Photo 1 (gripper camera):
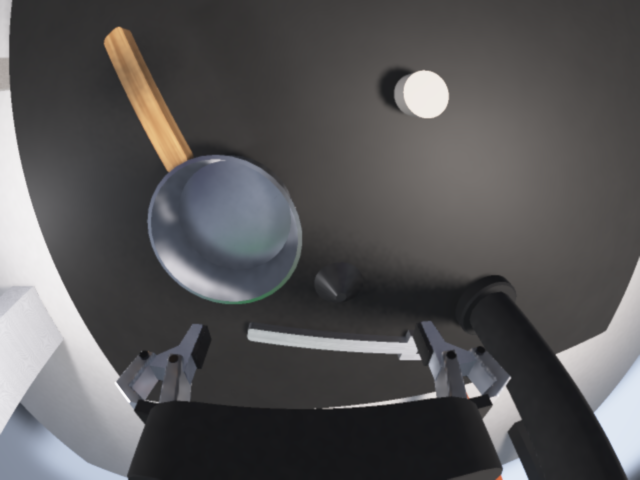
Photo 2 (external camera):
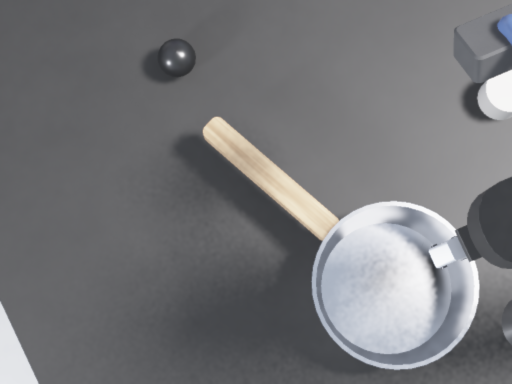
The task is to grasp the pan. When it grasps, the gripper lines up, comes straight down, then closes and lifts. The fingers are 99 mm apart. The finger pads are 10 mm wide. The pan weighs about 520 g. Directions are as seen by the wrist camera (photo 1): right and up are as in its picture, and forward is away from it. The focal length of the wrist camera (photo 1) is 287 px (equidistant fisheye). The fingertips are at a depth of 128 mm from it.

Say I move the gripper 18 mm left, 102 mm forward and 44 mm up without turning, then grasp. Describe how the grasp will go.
The fingers miss it, and close on air.

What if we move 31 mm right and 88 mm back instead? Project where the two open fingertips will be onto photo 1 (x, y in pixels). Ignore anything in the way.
[205, 475] and [602, 400]

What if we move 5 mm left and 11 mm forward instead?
[209, 325] and [398, 323]

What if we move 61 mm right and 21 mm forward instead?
[334, 324] and [493, 310]

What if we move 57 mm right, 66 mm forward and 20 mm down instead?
[324, 332] and [454, 323]
